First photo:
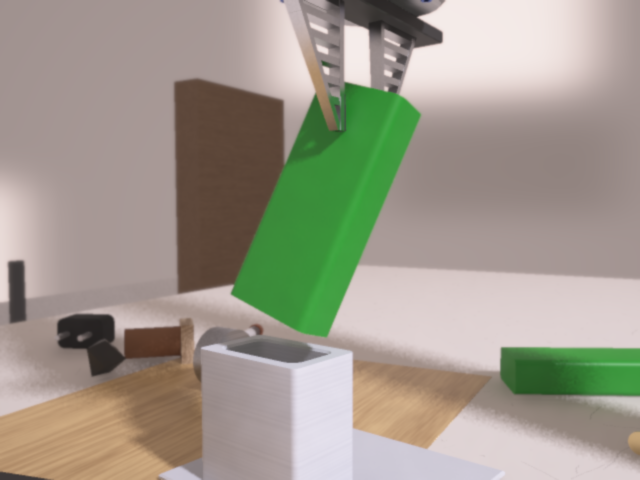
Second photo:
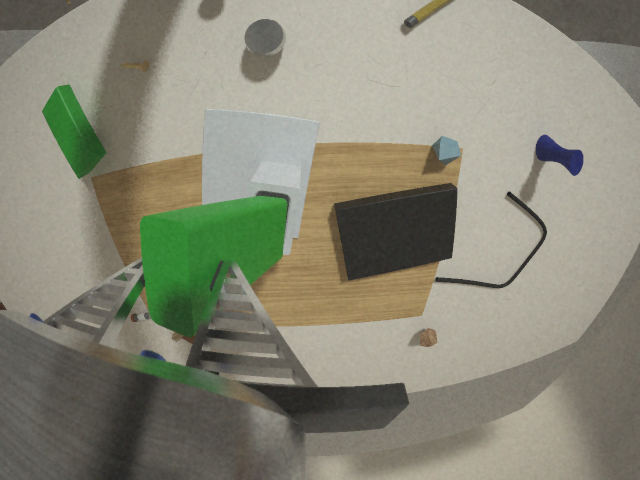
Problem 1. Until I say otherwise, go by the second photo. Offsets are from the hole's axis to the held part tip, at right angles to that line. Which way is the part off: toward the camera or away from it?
Toward the camera, 2.5 mm.
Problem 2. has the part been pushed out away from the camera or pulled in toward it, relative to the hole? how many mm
pulled in toward the camera, 2.5 mm
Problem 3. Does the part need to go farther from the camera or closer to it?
Farther from the camera, by 2.5 mm.
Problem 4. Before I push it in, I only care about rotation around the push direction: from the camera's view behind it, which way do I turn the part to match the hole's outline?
Clockwise
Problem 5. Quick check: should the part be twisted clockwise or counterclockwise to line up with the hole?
clockwise
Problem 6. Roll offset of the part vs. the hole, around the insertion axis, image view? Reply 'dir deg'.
ccw 6
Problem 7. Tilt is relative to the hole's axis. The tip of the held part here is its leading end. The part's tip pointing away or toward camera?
away
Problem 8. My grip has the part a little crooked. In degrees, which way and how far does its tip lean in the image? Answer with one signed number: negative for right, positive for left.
-19°
